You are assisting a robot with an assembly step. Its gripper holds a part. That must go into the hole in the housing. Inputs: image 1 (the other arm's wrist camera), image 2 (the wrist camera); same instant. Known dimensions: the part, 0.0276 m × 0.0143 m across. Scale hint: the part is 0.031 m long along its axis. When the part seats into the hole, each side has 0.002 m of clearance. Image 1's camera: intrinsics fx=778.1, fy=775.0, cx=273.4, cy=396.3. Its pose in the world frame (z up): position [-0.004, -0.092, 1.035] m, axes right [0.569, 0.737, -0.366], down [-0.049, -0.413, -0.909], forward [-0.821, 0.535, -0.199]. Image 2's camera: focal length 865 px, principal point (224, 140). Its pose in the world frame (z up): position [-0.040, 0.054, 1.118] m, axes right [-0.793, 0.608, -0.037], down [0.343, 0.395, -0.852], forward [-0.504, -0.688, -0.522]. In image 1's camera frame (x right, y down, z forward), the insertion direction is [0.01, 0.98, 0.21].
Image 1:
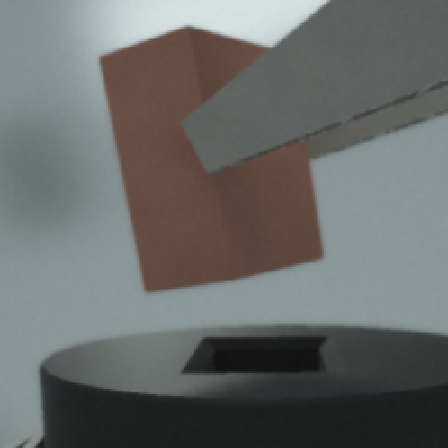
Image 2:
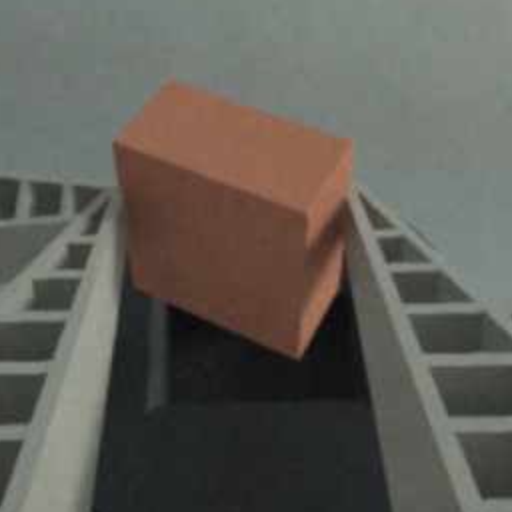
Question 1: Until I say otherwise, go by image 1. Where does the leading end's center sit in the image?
(241, 274)

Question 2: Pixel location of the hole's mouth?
(265, 352)

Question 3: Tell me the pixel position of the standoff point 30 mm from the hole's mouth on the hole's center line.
(262, 149)

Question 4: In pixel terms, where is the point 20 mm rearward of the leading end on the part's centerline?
(216, 134)

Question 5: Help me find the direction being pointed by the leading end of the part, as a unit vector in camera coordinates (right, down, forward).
[0.16, 0.97, 0.20]

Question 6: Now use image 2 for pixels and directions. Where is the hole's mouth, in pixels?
(260, 342)

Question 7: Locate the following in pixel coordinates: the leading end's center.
(235, 288)

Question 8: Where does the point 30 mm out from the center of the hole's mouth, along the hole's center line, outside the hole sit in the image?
(260, 245)

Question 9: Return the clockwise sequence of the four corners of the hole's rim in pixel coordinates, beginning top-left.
(164, 293), (353, 288), (365, 395), (160, 400)

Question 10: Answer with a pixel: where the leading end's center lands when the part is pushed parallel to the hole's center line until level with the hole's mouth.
(237, 323)

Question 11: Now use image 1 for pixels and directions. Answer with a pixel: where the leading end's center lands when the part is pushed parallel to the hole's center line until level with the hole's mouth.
(242, 356)

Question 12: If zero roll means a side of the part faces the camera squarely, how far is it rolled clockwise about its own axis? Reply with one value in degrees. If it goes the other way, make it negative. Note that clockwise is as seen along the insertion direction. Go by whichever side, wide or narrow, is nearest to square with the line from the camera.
32

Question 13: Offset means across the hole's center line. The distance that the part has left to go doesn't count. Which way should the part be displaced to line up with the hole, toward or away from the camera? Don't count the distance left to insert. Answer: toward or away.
away

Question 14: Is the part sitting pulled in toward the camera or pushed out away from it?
Pulled in toward the camera, 3.5 mm.

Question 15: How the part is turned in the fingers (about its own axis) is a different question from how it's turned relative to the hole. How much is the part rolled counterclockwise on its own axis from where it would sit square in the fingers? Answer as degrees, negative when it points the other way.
-29

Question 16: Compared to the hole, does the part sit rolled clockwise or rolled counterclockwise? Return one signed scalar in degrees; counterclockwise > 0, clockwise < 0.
-29

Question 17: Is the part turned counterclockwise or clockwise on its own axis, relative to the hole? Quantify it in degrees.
29° clockwise

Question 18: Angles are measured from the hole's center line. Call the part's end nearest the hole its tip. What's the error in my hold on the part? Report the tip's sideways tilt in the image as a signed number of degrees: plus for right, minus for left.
9°

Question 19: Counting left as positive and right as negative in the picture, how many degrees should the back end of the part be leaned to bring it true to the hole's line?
-9°
